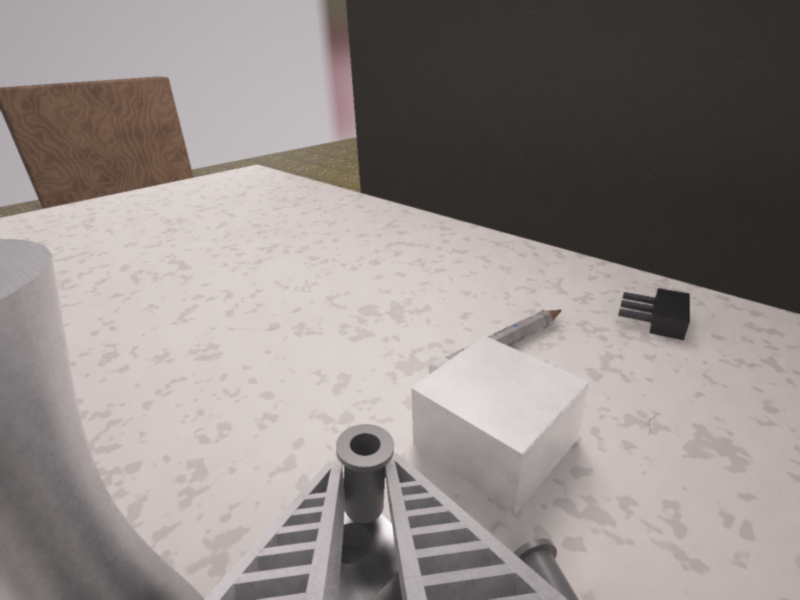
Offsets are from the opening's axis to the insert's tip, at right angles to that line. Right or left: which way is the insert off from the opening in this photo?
It's off to the right.
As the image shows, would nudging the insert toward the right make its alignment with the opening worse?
Yes
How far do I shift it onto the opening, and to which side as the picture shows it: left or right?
5.6 mm to the left
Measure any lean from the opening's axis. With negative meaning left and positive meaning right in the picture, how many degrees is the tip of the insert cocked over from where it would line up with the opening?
-5°
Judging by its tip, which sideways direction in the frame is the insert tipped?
Left
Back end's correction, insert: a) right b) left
b
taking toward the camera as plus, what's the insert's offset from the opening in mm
-7.7 mm
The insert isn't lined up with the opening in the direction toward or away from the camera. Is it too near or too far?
Too far
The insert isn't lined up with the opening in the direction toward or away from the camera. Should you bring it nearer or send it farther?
Nearer
